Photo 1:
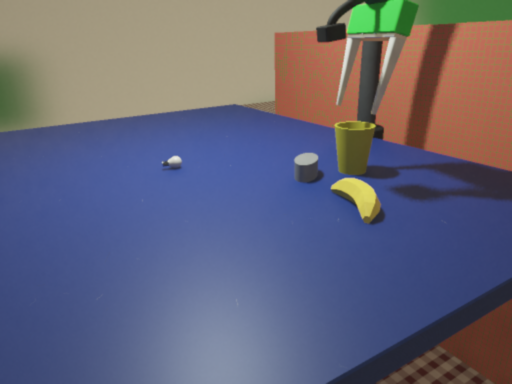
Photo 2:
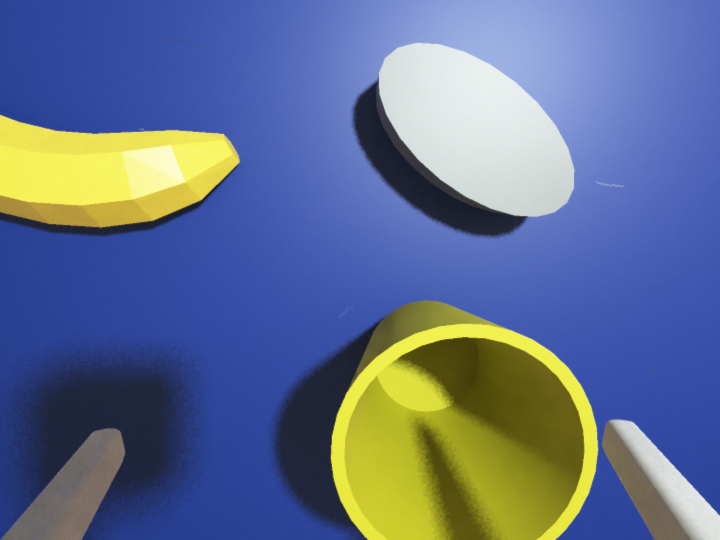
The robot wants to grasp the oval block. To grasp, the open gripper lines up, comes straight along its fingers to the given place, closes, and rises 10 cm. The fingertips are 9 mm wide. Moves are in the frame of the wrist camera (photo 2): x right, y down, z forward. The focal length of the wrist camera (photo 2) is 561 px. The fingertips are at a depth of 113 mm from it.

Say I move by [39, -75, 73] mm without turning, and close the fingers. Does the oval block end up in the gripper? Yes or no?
No

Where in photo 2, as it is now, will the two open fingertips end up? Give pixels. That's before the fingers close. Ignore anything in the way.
[333, 147] and [625, 142]

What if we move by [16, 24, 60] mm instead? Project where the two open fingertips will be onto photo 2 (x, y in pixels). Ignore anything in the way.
[255, 461] and [570, 455]

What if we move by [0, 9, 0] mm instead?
[123, 486] and [603, 477]

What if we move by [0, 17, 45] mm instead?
[190, 454] and [534, 448]
